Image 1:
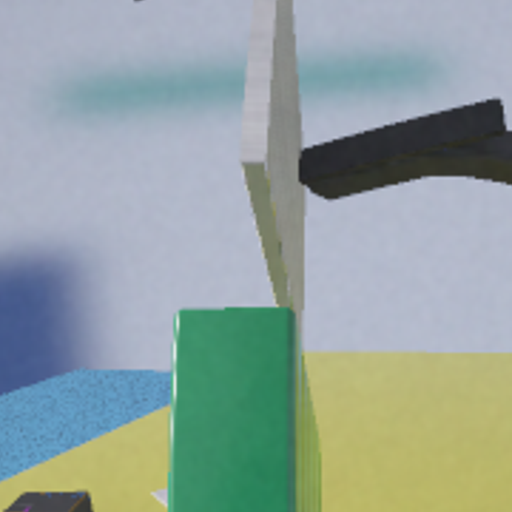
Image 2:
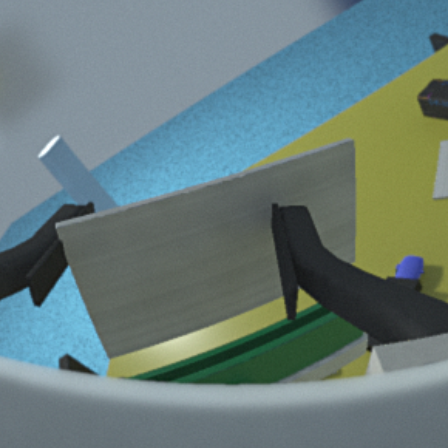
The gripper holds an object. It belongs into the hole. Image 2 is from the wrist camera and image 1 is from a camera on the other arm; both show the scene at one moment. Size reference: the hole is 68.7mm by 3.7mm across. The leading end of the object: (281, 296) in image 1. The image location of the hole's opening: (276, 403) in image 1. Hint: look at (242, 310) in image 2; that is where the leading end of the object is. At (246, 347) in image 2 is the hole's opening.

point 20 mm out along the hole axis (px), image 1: (278, 248)
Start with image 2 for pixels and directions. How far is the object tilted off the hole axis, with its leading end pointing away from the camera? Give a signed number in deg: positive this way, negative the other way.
0
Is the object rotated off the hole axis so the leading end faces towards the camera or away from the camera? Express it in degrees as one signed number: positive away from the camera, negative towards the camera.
0
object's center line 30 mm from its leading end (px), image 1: (288, 98)
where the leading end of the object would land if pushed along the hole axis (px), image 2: (248, 347)
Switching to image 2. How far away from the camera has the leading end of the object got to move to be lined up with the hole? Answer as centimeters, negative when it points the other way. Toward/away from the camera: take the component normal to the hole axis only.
0.03
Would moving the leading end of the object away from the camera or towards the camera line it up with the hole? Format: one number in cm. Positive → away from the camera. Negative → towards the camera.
0.03
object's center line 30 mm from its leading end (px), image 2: (226, 203)
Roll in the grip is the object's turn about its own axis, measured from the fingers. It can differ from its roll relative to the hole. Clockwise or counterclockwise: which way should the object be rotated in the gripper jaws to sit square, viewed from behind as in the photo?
Clockwise
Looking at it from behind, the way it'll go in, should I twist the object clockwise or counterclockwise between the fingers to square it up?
clockwise
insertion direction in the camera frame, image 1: [0.02, 0.97, -0.23]
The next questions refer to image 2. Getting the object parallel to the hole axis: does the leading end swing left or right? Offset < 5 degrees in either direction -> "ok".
ok
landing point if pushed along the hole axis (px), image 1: (280, 403)
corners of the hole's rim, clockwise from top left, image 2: (119, 386), (347, 293), (354, 299), (121, 396)
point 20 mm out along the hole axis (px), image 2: (237, 291)
